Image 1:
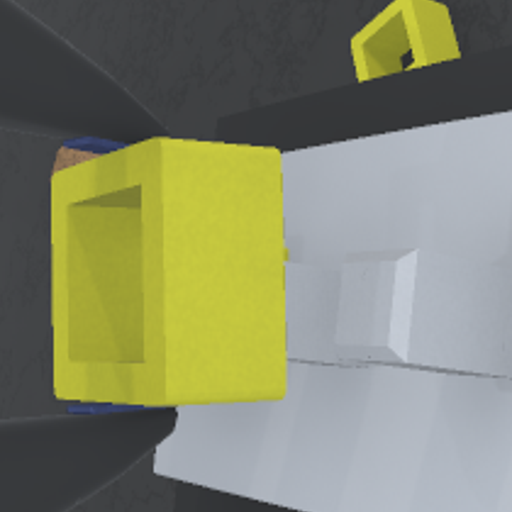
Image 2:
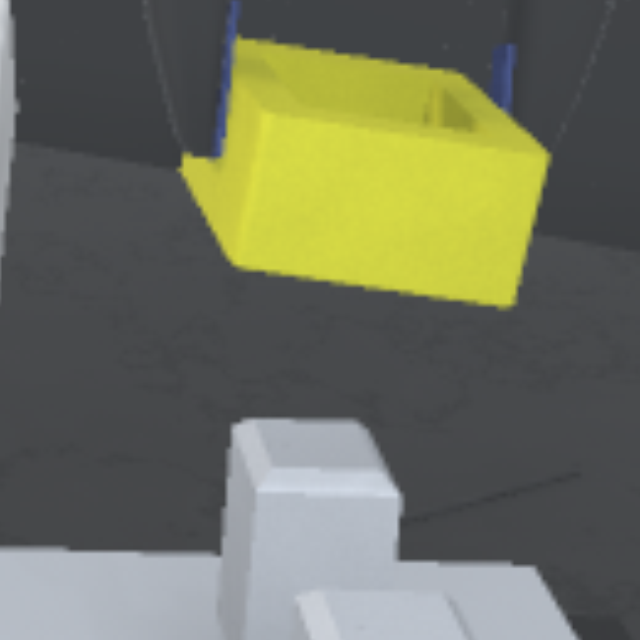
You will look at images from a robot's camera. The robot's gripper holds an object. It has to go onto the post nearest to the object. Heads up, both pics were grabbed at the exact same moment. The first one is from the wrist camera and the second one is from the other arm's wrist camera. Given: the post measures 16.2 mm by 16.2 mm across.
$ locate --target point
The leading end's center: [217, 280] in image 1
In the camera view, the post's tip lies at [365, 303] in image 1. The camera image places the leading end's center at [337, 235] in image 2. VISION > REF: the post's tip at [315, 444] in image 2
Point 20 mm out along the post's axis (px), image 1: [251, 283]
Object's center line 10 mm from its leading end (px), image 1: [151, 279]
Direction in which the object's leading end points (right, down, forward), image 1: [0.87, -0.02, 0.50]
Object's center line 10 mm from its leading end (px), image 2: [356, 151]
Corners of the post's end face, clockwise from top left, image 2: [253, 418], [356, 421], [381, 471], [272, 467]
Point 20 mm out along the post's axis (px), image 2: [330, 279]
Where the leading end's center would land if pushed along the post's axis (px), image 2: [318, 444]
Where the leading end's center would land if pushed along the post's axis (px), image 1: [364, 305]
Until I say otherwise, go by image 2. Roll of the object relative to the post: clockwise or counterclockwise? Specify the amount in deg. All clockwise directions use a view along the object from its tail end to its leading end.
2° counterclockwise
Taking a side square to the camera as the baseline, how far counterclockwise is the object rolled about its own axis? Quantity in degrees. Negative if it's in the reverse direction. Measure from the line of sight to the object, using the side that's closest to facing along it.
19
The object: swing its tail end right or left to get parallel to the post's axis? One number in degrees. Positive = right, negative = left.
-7
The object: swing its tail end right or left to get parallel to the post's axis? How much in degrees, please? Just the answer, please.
7° left
